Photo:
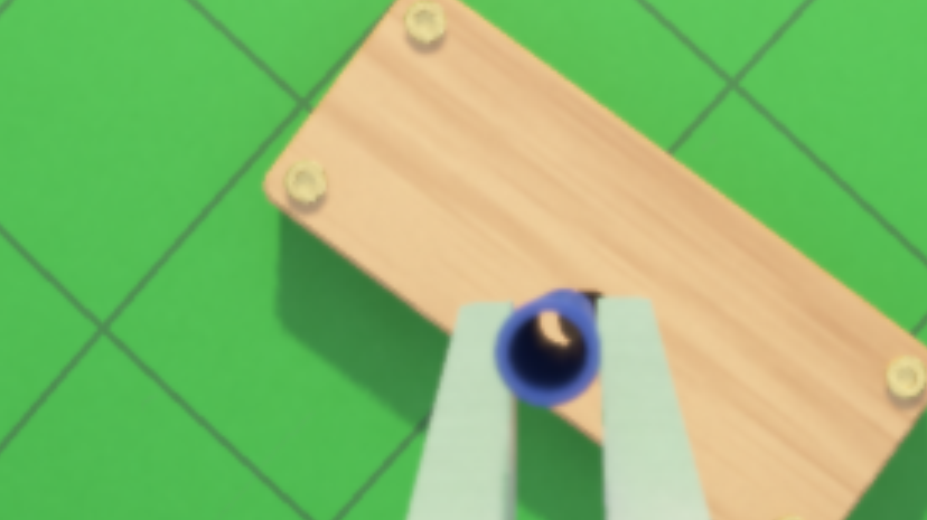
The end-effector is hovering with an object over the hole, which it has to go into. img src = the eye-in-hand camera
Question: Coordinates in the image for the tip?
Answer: (564, 319)

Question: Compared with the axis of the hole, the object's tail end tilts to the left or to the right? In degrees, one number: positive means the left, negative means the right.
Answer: +1.5

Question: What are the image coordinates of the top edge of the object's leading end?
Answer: (564, 288)

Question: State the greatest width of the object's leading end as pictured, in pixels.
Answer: 63

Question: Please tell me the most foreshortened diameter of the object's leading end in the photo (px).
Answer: 62

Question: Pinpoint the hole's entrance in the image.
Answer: (587, 318)

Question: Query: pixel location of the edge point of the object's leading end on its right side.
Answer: (595, 319)

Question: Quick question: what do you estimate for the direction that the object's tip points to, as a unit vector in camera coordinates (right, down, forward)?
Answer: [-0.04, -0.01, 1.00]

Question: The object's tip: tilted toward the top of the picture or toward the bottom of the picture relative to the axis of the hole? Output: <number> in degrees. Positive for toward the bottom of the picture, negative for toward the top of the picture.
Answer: -0.9

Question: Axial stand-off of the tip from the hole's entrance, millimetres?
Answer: Hard to tell from nearly end-on: probably 22 to 49 mm. A side view would help.

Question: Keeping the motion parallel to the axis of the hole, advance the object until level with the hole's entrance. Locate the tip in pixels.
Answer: (561, 317)
